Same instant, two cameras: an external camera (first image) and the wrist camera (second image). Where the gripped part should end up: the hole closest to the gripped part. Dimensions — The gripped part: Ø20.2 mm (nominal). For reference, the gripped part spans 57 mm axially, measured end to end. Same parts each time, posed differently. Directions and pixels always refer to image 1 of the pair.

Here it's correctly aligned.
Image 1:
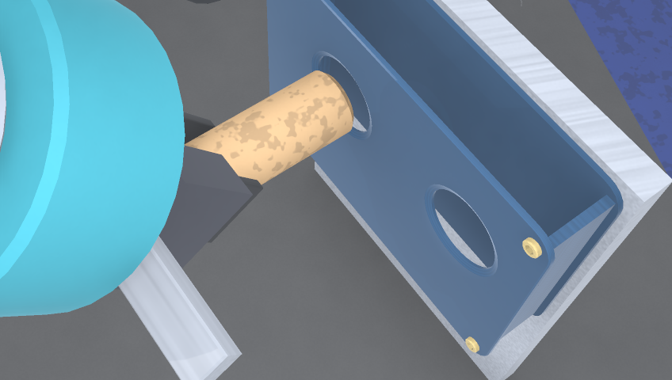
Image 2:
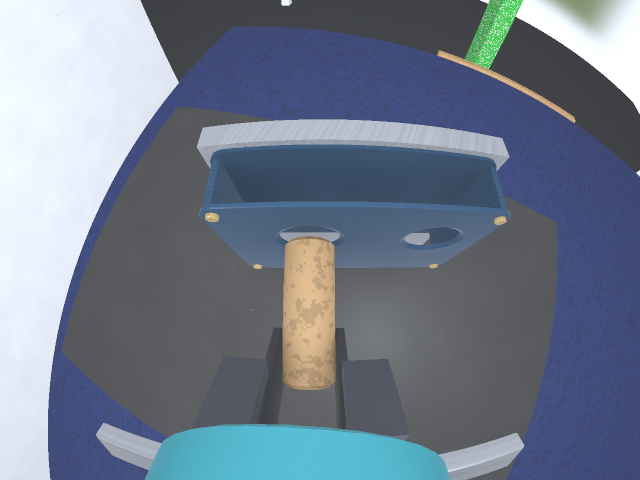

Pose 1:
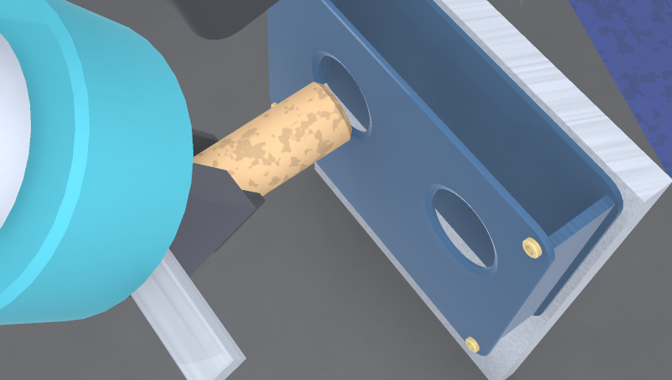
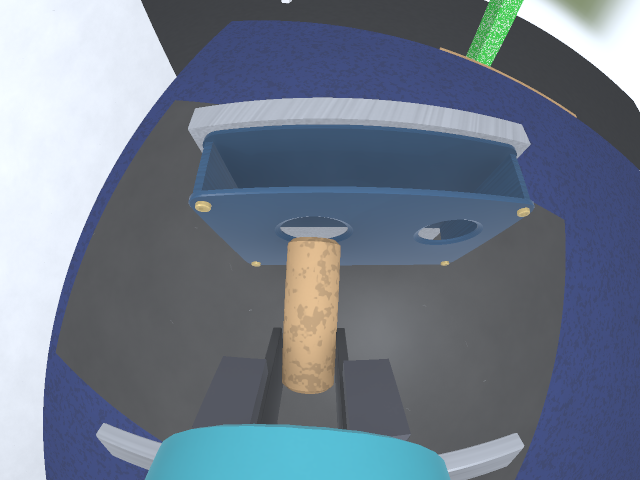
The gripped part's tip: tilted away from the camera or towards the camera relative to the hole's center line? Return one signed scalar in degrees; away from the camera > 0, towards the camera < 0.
-10
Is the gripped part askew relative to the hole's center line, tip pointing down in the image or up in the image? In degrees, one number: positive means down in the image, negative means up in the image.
-2
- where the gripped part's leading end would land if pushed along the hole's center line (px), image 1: [340, 105]
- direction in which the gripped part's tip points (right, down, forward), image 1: [0.83, -0.54, 0.15]

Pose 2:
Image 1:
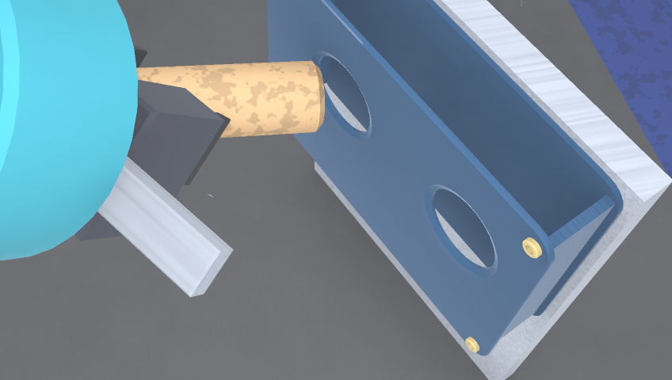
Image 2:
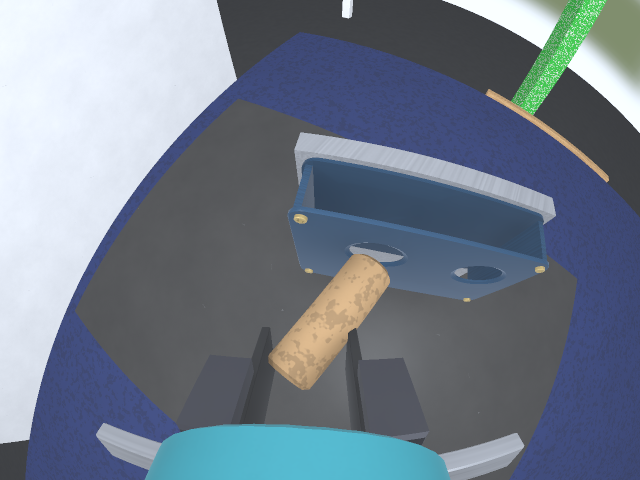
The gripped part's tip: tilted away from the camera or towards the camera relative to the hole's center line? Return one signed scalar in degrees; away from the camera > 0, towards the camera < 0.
-8
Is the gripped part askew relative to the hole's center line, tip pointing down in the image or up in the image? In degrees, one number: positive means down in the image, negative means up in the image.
26
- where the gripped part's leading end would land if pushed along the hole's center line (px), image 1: [338, 84]
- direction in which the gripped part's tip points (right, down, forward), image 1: [0.97, -0.07, 0.22]

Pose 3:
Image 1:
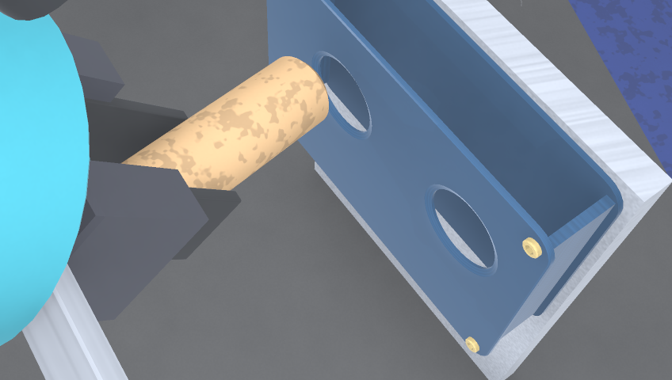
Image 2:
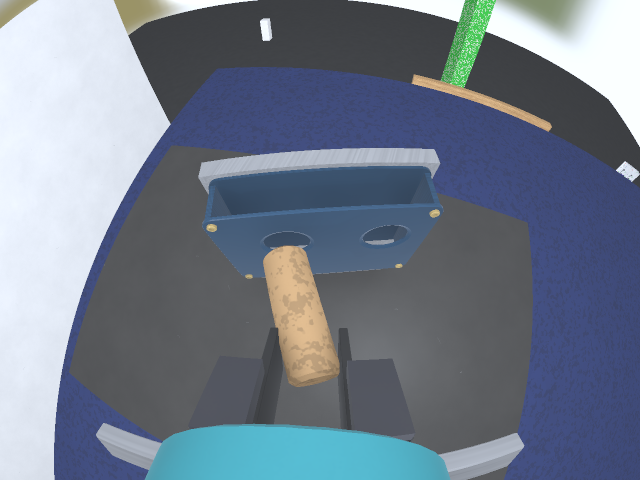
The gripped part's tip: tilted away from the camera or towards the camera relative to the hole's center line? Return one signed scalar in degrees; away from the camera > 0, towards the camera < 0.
15
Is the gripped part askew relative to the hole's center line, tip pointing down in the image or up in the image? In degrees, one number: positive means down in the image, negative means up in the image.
-5
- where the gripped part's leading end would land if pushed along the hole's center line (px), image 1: [345, 64]
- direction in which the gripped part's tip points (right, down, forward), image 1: [0.64, -0.54, 0.55]
